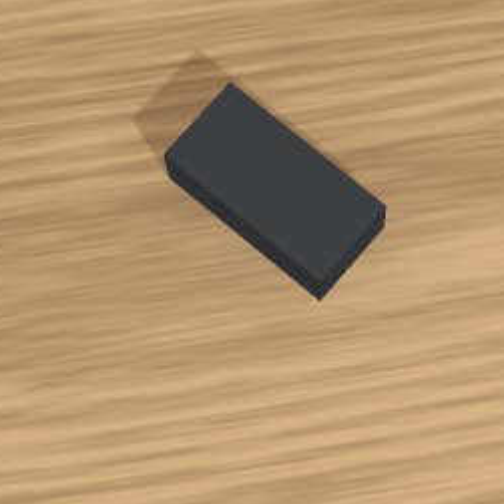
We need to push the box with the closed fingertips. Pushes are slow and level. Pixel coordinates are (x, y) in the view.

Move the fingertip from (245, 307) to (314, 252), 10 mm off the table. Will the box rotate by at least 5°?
Yes.

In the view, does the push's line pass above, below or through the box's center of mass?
Below it

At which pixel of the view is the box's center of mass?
(275, 191)
